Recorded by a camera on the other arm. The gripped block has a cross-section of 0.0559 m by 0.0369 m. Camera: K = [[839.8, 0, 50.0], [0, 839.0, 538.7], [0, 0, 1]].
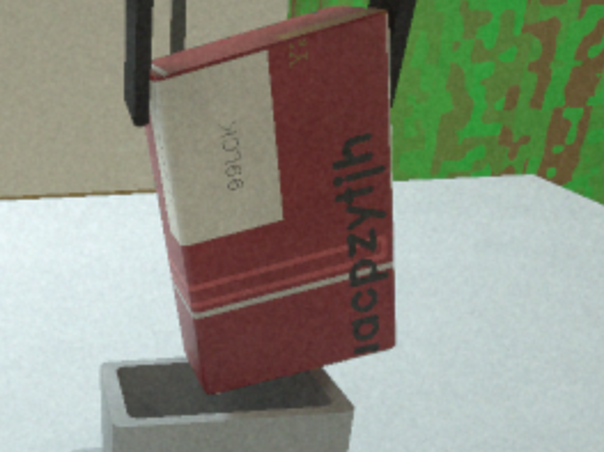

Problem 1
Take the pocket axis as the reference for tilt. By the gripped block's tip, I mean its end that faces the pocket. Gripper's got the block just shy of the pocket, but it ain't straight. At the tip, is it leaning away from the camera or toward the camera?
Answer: Away
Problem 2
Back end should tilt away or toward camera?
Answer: away
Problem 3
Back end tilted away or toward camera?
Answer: toward
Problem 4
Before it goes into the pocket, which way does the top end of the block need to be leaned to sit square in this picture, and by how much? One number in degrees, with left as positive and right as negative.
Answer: -11°
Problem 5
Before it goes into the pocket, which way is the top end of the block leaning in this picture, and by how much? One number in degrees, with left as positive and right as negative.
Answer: 11°
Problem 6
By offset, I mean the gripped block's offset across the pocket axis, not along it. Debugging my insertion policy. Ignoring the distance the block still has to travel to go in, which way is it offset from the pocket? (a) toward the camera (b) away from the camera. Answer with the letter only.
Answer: b
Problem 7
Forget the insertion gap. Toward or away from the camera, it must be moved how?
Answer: Toward the camera
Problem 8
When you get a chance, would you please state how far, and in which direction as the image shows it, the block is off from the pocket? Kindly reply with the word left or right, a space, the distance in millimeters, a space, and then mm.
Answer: right 18.6 mm
